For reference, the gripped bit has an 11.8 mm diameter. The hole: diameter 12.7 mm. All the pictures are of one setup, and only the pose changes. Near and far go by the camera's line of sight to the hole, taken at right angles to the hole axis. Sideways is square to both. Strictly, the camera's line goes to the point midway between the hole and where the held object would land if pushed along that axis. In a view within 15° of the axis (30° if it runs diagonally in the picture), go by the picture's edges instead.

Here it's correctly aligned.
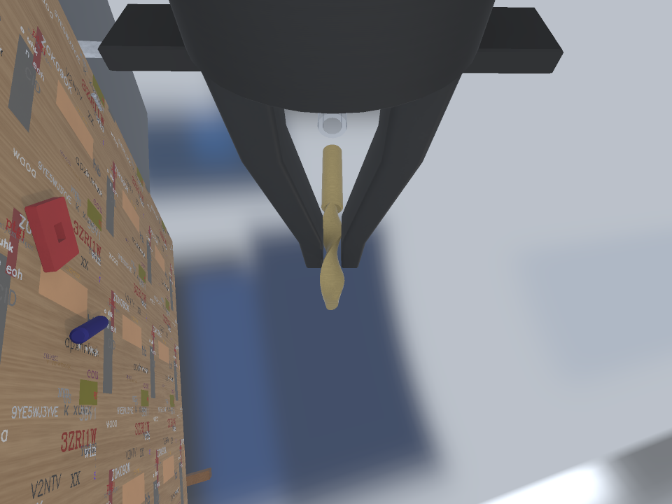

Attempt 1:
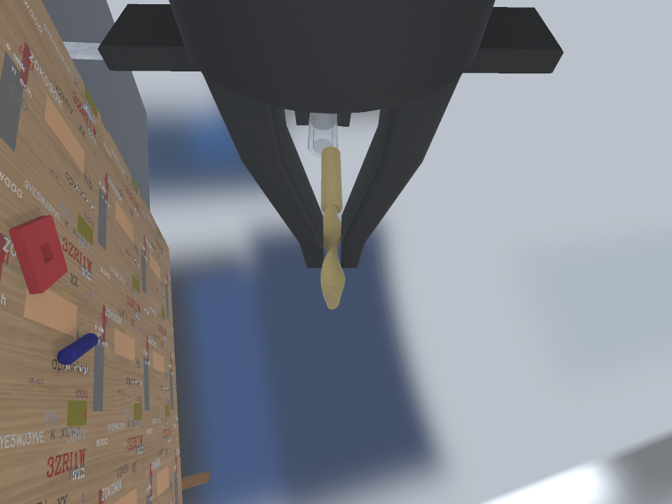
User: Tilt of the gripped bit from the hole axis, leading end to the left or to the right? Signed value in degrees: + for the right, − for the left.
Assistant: -1
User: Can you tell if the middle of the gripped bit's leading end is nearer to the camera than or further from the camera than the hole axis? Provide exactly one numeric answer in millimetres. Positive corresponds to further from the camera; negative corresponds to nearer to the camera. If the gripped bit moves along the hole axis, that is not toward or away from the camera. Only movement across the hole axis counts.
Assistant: -2.7
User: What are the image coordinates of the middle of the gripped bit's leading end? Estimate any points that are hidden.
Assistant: [330, 152]
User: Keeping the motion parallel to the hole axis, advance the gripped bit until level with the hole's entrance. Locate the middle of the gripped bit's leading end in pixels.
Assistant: [330, 143]

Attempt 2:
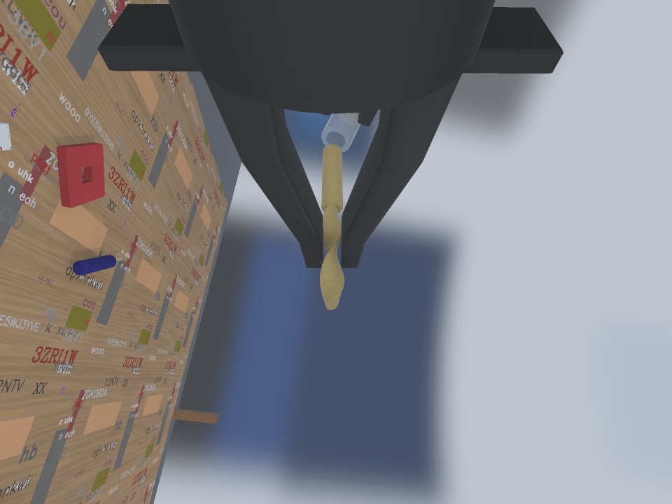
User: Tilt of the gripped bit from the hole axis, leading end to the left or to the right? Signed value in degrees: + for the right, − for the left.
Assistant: -18
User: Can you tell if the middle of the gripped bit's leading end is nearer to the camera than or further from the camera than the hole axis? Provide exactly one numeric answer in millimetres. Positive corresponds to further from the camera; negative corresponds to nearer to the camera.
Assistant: 1.4
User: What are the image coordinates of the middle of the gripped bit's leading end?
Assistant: [332, 150]
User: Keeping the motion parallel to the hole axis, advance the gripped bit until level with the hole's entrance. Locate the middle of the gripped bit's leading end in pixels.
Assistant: [336, 142]

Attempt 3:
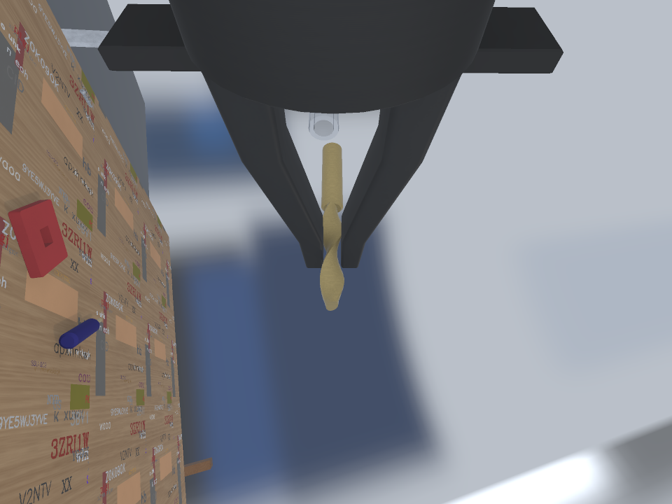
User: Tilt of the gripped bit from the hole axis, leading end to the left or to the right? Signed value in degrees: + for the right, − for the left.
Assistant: 0
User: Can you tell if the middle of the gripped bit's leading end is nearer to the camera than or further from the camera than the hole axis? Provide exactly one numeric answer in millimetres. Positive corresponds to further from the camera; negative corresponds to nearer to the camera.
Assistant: 1.4
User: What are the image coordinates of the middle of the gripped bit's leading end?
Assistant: [332, 148]
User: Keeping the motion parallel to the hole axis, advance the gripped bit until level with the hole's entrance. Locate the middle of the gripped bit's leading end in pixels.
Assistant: [332, 130]

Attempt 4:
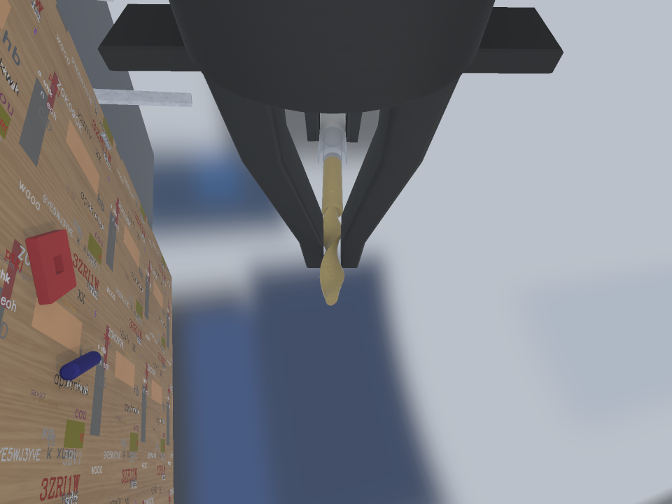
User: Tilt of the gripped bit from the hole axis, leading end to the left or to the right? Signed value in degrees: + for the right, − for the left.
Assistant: 0
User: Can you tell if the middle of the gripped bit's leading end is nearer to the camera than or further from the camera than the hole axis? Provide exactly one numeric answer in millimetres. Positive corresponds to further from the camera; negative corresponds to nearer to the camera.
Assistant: -4.9
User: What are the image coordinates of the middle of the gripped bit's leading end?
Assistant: [332, 163]
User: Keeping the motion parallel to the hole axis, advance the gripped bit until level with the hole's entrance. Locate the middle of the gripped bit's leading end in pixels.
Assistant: [332, 154]

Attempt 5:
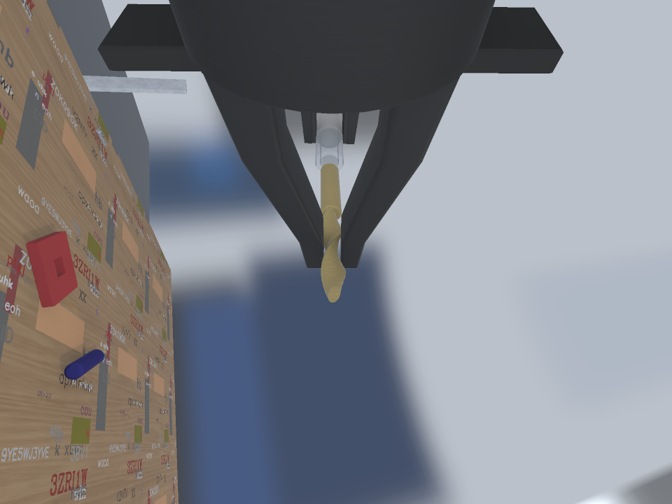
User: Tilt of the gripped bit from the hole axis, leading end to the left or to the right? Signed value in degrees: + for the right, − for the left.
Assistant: -1
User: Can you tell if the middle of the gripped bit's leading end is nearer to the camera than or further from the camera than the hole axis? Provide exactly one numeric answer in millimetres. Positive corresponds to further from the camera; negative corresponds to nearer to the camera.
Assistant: -1.5
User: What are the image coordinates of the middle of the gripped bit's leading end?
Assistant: [329, 170]
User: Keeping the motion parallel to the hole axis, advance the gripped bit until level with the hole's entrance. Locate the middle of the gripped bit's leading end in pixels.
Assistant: [329, 160]

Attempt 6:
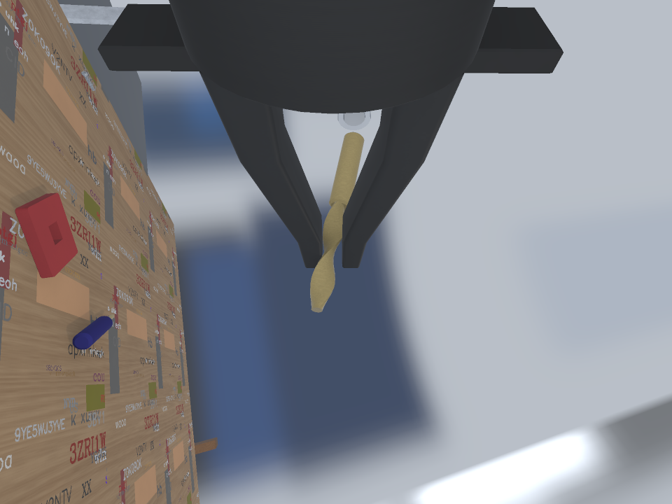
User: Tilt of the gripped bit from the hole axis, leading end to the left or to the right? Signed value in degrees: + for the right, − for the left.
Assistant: 12
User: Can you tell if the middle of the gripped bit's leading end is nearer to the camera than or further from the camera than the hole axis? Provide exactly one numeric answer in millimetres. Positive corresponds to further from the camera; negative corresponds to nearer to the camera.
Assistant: 5.1
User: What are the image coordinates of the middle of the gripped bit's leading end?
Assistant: [354, 137]
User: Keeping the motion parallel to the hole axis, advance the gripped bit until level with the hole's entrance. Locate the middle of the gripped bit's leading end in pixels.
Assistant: [353, 124]

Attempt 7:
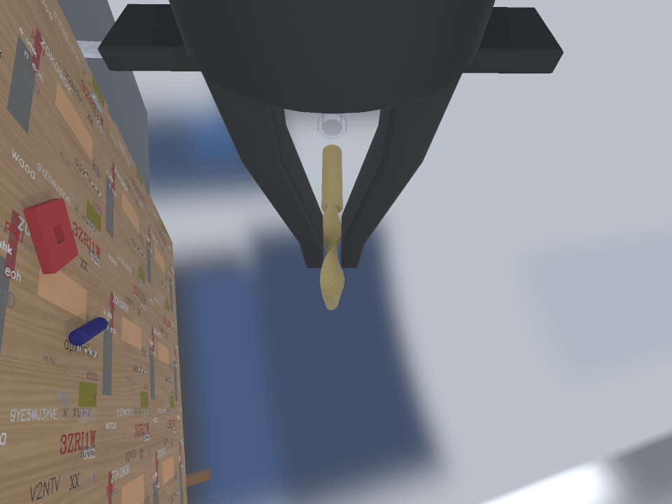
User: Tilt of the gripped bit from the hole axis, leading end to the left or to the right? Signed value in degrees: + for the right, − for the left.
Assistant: 0
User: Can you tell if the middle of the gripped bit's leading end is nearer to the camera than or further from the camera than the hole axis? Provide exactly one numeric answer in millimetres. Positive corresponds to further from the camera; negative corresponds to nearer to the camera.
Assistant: 0.0
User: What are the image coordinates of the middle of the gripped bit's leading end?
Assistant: [332, 150]
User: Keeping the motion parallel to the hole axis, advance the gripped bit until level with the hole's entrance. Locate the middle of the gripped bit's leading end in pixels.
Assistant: [332, 127]
